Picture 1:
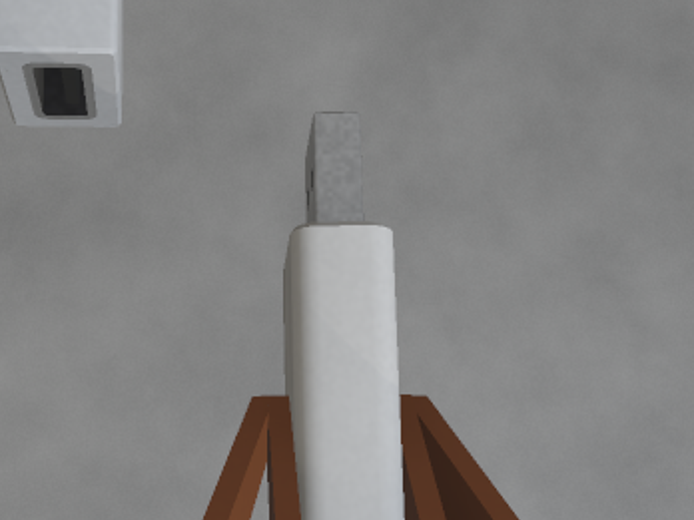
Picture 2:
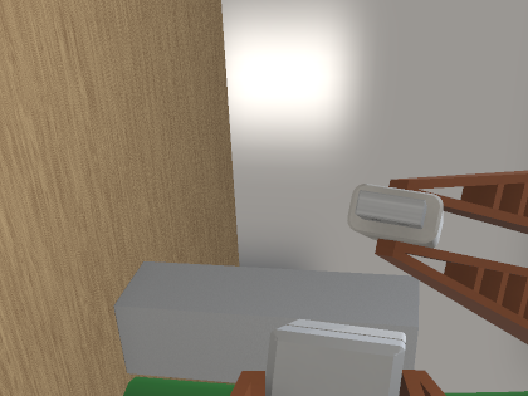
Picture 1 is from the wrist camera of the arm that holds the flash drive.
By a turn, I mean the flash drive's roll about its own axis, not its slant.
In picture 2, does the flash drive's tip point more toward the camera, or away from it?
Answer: Toward
